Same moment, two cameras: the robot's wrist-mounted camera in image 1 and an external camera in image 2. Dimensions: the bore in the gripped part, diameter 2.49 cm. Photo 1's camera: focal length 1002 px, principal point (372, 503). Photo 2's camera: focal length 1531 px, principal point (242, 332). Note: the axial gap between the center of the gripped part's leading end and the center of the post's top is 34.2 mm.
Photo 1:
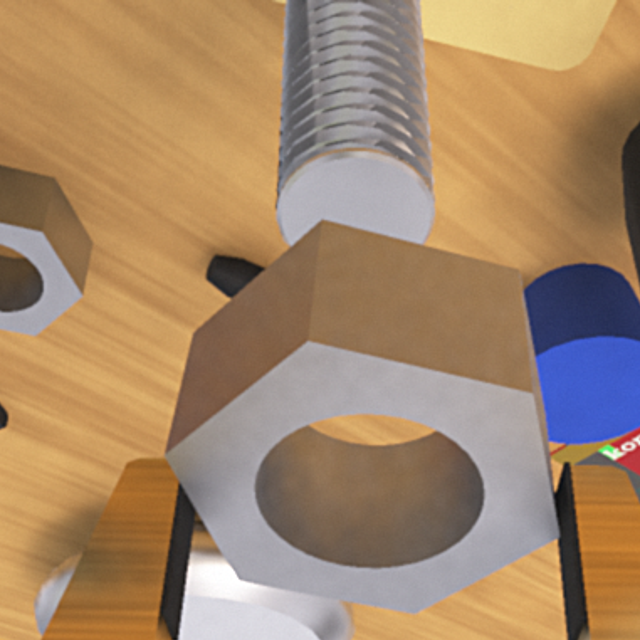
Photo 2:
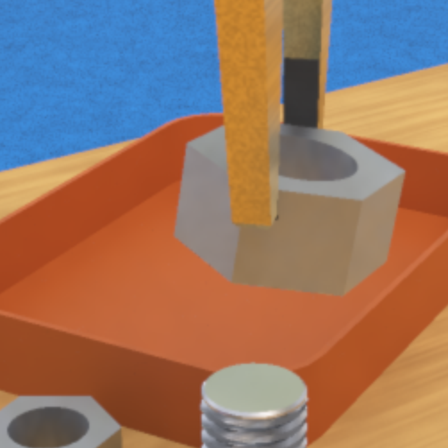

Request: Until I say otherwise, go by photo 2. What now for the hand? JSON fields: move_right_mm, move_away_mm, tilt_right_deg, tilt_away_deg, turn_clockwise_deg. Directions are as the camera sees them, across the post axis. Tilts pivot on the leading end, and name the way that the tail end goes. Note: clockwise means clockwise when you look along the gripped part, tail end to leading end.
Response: {"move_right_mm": -5.5, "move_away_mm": 3.3, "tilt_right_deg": -9, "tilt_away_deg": -1, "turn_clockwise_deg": 0}
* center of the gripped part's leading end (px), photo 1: (375, 372)
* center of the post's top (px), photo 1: (356, 220)
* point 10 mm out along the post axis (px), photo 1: (356, 268)
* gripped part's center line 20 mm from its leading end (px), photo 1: (369, 495)
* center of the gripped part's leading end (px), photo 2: (280, 250)
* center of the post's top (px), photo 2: (254, 387)
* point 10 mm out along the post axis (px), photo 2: (254, 346)
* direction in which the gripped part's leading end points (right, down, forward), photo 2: [-0.15, 0.88, 0.44]
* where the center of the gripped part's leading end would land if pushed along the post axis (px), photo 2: (279, 394)
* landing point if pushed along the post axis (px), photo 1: (370, 186)

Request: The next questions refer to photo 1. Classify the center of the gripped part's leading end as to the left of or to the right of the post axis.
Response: right
